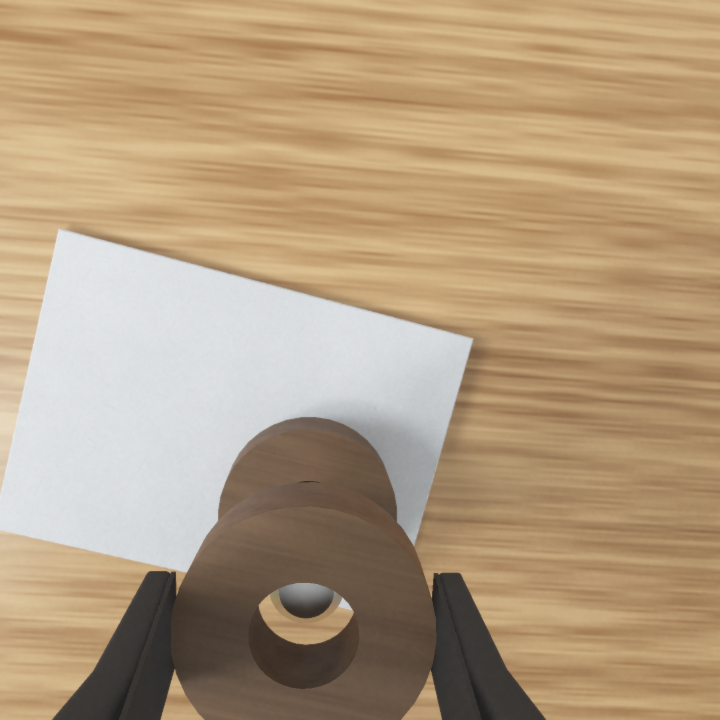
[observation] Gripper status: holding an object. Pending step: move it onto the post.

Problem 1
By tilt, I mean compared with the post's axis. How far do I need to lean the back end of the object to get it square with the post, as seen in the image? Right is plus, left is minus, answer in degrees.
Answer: 2°

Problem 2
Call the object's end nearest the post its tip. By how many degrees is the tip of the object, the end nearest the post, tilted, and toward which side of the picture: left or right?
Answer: 2° to the right

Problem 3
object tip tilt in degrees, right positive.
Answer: 2
